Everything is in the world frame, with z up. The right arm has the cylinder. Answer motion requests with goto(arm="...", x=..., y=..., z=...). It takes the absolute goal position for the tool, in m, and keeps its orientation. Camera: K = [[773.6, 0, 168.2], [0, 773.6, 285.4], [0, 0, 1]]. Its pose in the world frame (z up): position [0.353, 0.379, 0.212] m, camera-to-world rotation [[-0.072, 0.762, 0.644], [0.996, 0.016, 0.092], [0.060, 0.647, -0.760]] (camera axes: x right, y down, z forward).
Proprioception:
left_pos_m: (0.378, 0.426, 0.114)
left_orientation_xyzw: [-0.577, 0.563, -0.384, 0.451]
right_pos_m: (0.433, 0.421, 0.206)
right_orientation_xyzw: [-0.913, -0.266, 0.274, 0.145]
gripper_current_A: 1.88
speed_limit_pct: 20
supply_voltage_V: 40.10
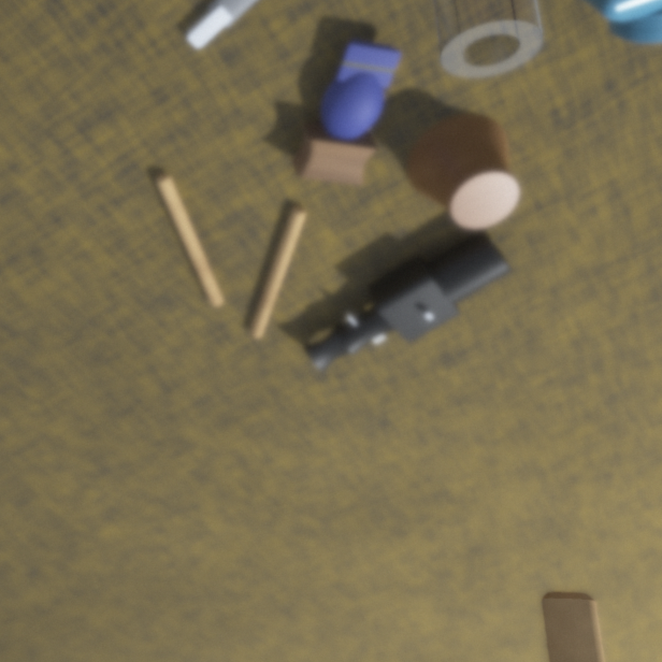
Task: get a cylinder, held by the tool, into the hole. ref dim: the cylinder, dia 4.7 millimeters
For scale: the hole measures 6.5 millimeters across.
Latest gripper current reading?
1.88 A

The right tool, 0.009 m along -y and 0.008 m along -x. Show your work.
Now at (0.433, 0.421, 0.206)
Move by (-0.008, -0.009, 0.000)
x: 0.433 - 0.008 = 0.425
y: 0.421 - 0.009 = 0.412
z: 0.206 + 0.000 = 0.206
So: goto(arm="right", x=0.425, y=0.412, z=0.206)
